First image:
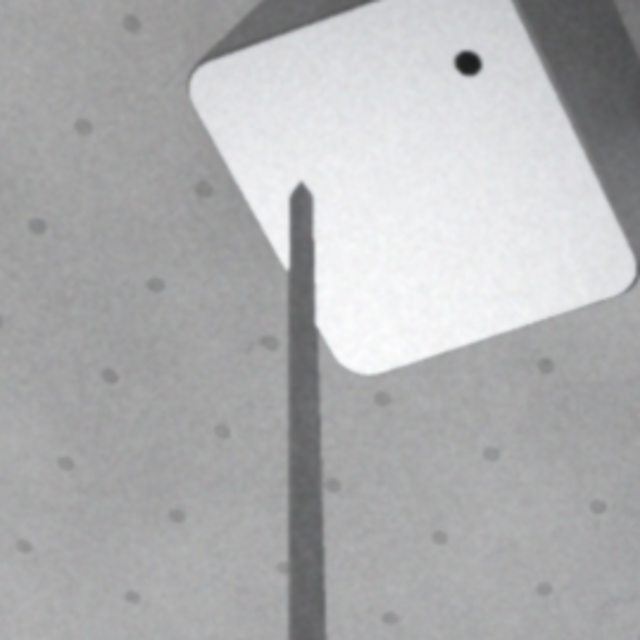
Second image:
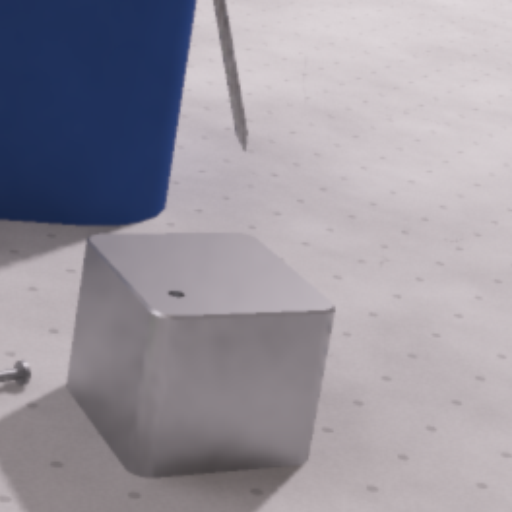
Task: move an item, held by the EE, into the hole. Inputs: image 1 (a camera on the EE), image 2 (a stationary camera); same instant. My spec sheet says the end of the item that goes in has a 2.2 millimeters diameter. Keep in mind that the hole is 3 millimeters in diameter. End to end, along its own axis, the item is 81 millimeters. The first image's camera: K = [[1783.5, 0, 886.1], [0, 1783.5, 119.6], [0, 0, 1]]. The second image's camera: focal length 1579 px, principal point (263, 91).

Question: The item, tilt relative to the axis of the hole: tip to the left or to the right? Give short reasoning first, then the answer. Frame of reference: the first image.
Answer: Tip at (301, 180)
50 mm back along its center line: (306, 550)
If it were straight, that would be at (36, 528)
The difference has a component of 245.7 px to the right
At about 15.93 px/mm, that's 245.7 / 15.93 = 15.4 mm
Its rear end leans asin(15.4 / 50) = 18° that way, so its tip points to the left
Answer: left
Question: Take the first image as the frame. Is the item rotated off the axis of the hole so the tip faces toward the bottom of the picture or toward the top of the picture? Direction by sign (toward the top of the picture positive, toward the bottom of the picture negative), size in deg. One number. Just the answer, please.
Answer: 4
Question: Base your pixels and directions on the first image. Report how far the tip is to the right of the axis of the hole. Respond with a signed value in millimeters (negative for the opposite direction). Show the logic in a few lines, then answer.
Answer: Tip at (301, 180), hole at (468, 63)
Gap along the axis ≈ 27.5 mm
Pushed straight in, it lands at (389, 64)
Its miss has a component of 79.0 px to the left
Scale that way ≈ 9.83 px/mm
Offset = 79.0 / 9.83 = 8.0 mm
Answer: -8.0
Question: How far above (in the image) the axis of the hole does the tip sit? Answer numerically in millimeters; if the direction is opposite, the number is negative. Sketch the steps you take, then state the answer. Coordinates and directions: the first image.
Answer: Tip at (301, 180), hole at (468, 63)
Gap along the axis ≈ 27.5 mm
Pushed straight in, it lands at (389, 64)
Its miss has a component of 1.9 px toward the bottom of the picture
Scale that way ≈ 9.26 px/mm
Offset = 1.9 / 9.26 = 0.2 mm
Answer: -0.2
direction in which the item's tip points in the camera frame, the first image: [-0.29, -0.44, 0.85]
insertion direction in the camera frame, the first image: [0.02, -0.40, 0.92]
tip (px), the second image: (245, 151)
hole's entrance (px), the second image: (176, 294)
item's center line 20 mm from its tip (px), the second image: (226, 39)
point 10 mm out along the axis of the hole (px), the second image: (184, 241)
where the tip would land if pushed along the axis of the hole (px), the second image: (221, 298)
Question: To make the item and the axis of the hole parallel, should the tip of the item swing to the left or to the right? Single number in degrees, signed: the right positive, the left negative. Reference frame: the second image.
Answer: -18
